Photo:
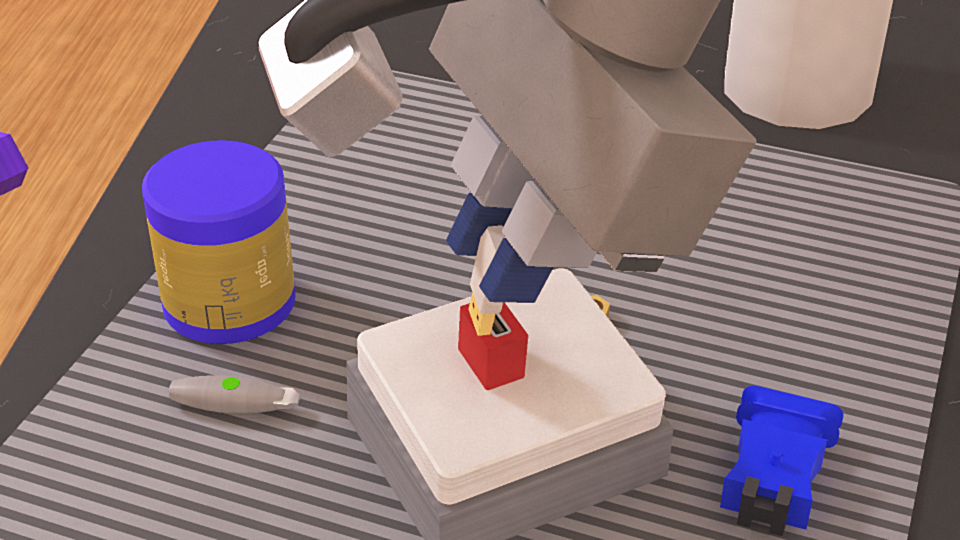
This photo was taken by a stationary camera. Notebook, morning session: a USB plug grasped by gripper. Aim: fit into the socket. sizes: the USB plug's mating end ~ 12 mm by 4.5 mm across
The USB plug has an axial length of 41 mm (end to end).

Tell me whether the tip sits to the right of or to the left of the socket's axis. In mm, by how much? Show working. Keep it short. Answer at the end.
Tip at (479, 321), socket at (493, 321)
Gap along the axis ≈ 6.7 mm
Pushed straight in, it lands at (478, 335)
Its miss has a component of 14.5 px to the left
Scale that way ≈ 2.94 px/mm
Offset = 14.5 / 2.94 = 4.9 mm
Final answer: 4.9 mm left
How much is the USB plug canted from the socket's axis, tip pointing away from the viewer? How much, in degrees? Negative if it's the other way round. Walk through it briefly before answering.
If it were straight, the USB plug would be seen about 45° from end-on
It's seen about 41° from end-on
Its tail end leans 45 - 41 = 4° toward the viewer, so its tip points away from the viewer
Final answer: 4
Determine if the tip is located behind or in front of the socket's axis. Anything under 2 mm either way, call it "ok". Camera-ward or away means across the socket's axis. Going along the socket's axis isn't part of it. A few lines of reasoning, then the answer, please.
Tip at (479, 321), socket at (493, 321)
Gap along the axis ≈ 6.7 mm
Pushed straight in, it lands at (478, 335)
Its miss has a component of 15.4 px toward the viewer
Scale that way ≈ 2.09 px/mm
Offset = 15.4 / 2.09 = 7.4 mm
Final answer: In front
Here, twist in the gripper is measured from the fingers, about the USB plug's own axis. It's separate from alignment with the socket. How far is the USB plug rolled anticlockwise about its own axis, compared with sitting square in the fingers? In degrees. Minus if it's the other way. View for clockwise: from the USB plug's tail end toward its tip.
-11
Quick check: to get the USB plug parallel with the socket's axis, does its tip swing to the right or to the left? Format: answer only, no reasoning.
Right
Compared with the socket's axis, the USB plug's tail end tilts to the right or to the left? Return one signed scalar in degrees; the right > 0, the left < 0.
7
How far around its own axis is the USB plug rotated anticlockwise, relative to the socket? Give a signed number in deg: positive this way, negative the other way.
-11
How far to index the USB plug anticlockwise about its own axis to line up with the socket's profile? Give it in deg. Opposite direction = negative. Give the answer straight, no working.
11
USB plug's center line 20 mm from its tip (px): (489, 282)
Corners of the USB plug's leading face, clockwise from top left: (468, 309), (480, 307), (490, 334), (477, 336)
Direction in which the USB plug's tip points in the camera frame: [-0.16, 0.67, 0.73]
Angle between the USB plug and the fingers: 21°
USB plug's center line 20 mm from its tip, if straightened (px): (482, 278)
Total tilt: 8°
